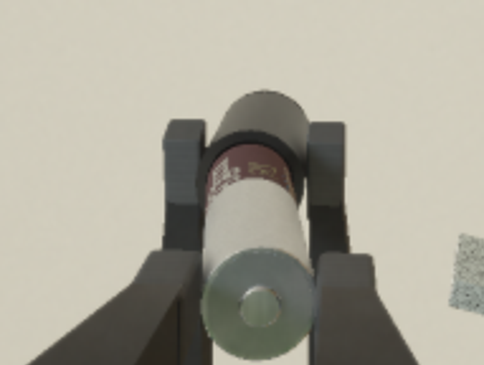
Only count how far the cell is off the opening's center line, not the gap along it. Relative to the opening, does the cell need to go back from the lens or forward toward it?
Back from the lens, 1.8 mm.

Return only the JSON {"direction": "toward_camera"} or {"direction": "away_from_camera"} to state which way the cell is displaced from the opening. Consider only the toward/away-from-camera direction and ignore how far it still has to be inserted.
{"direction": "toward_camera"}

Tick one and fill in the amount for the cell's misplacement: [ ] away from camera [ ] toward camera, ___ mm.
Toward camera, 1.8 mm

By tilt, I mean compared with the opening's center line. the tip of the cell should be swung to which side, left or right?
right
